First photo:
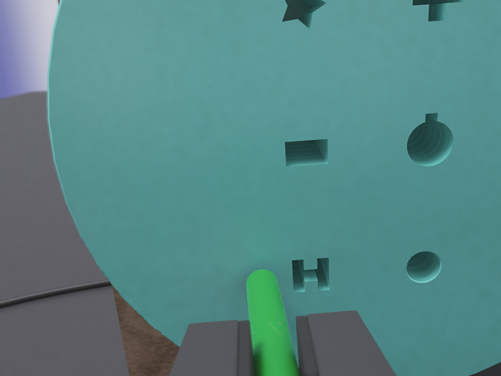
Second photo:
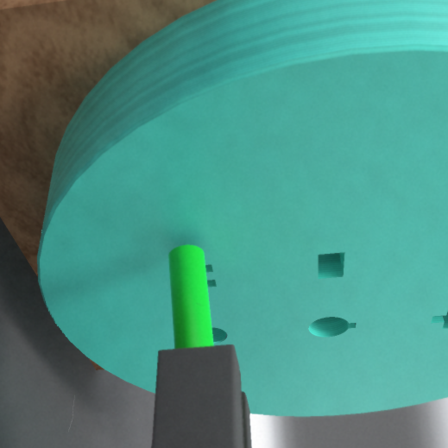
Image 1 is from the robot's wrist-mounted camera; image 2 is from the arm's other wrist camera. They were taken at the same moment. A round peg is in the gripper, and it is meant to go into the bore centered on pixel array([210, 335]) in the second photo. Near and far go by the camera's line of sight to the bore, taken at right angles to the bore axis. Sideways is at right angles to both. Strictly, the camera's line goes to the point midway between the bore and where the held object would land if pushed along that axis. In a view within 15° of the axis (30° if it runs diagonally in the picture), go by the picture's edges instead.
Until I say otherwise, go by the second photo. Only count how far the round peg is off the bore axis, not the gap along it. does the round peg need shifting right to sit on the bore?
yes

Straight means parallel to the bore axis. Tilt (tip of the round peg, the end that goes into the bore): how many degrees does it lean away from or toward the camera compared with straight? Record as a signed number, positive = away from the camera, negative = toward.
-1.8°

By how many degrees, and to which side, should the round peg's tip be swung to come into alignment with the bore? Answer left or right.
4.7 degrees, right

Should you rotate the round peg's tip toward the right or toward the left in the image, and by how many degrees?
Toward the right, 4.7°

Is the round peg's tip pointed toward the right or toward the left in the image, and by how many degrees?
Toward the left, 4.7°

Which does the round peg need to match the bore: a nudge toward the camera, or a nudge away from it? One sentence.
It needs a nudge away from the camera.

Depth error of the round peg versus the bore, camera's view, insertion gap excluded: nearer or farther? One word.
nearer
